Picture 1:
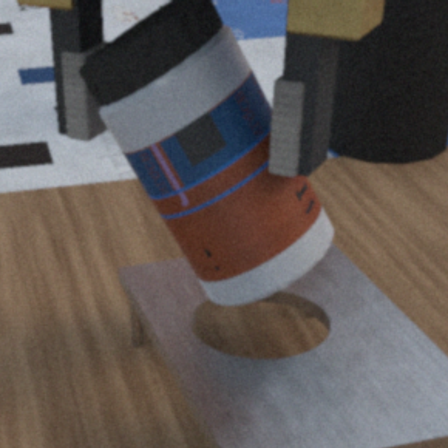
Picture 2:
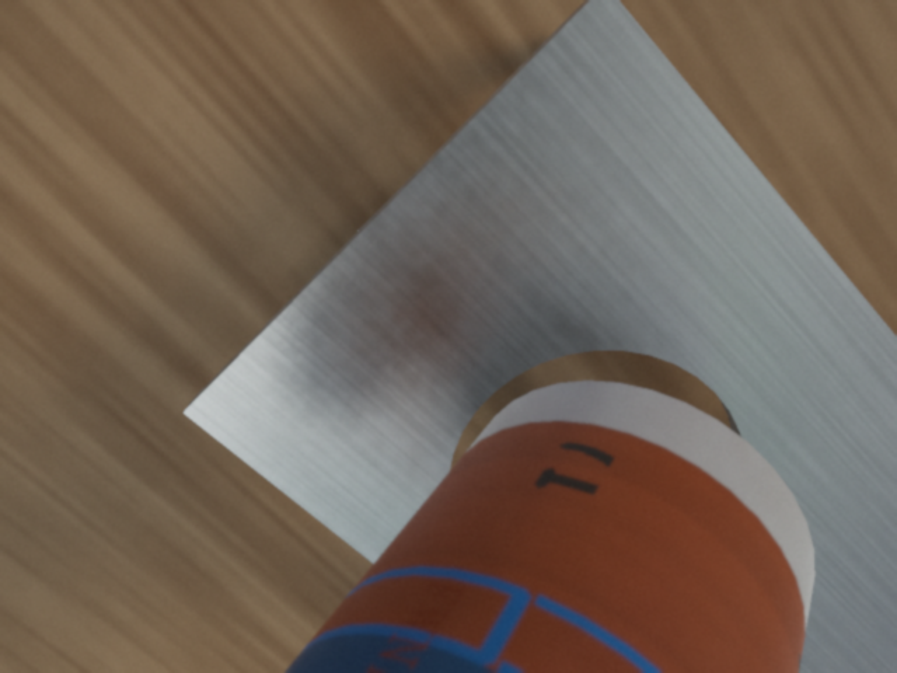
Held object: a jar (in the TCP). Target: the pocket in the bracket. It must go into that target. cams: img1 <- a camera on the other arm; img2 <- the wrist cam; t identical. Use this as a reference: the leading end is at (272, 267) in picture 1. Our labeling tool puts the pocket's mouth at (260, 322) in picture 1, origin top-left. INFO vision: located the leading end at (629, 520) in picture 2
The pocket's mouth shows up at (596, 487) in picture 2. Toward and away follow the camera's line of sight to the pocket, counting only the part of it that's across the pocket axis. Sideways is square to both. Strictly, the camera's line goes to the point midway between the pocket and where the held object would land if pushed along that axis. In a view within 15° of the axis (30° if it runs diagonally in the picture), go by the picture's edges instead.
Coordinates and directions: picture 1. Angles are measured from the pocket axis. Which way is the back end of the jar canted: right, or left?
It's canted left.

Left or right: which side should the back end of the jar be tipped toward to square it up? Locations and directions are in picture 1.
Right

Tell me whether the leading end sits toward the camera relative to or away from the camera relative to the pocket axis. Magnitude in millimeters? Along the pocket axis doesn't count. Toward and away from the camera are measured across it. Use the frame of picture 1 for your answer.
Away, 6 mm

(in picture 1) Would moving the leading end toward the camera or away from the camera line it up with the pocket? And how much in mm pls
Toward, 6 mm

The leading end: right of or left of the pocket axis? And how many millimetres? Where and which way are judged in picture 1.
Right, 3 mm

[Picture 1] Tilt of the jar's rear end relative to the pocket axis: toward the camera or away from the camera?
Away

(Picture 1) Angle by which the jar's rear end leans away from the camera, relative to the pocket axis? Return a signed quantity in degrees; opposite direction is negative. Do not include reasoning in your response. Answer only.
3

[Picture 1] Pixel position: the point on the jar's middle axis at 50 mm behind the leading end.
(201, 139)

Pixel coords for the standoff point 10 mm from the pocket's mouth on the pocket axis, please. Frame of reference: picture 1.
(261, 296)

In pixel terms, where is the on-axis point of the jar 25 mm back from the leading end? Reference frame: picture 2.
(563, 660)

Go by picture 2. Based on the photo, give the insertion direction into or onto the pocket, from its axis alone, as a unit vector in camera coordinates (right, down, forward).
[-0.01, -0.36, 0.93]

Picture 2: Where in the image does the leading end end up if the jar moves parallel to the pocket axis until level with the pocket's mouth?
(603, 453)

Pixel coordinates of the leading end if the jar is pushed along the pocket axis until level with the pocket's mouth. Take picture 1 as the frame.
(269, 314)

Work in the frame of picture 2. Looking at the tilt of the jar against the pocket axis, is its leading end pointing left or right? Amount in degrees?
Right, 31 degrees

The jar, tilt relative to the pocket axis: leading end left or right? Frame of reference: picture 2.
Right
